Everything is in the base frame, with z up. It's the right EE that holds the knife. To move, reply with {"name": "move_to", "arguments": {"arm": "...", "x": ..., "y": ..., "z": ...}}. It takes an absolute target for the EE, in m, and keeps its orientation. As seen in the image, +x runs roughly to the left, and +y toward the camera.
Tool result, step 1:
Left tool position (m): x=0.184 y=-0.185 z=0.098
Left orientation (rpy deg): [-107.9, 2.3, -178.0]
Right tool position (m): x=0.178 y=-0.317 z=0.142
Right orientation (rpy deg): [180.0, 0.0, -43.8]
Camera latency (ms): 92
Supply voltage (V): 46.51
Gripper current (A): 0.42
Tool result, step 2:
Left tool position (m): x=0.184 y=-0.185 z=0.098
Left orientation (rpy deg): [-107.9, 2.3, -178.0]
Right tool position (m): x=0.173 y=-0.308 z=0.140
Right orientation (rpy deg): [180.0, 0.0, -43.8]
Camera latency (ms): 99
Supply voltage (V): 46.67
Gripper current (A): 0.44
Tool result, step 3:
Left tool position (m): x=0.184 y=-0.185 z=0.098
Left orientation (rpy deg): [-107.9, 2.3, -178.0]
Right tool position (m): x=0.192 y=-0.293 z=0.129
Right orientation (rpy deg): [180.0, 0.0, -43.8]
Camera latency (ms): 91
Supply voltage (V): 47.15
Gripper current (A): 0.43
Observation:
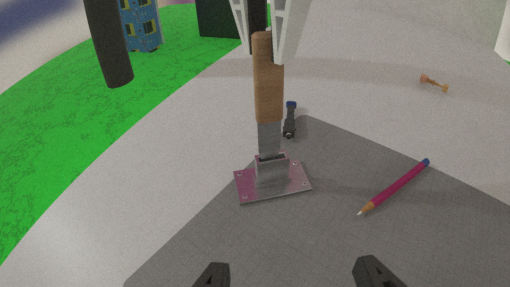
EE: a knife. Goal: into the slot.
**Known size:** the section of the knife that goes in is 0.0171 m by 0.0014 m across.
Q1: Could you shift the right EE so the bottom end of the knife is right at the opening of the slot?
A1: {"name": "move_to", "arguments": {"arm": "right", "x": 0.190, "y": -0.293, "z": 0.129}}
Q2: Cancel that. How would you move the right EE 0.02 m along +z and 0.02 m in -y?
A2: {"name": "move_to", "arguments": {"arm": "right", "x": 0.192, "y": -0.313, "z": 0.149}}
